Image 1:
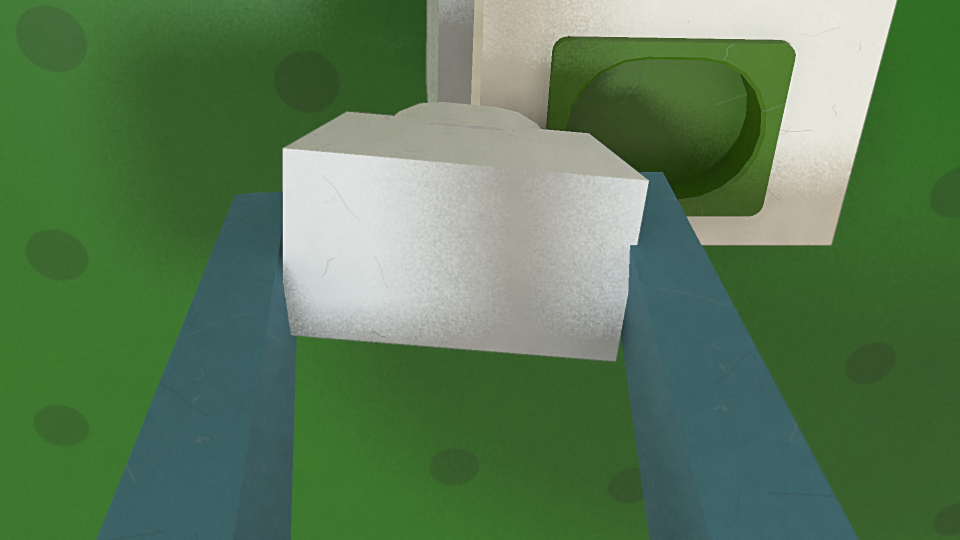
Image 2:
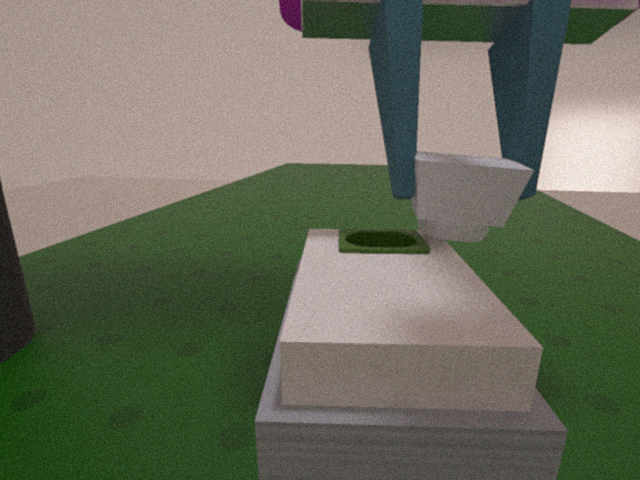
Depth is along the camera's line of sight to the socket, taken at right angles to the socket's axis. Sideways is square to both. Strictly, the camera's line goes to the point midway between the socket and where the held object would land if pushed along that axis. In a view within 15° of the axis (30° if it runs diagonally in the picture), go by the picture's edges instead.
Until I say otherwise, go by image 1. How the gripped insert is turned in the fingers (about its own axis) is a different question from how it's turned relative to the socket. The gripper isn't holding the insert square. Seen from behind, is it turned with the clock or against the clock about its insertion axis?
It's turned with the clock.
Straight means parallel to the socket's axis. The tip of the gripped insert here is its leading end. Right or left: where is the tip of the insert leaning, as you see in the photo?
right
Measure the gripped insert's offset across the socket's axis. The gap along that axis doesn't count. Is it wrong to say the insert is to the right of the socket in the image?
Yes
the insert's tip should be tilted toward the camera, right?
yes
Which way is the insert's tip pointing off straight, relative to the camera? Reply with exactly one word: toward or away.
away
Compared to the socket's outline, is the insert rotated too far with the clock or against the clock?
with
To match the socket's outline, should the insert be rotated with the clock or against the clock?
against
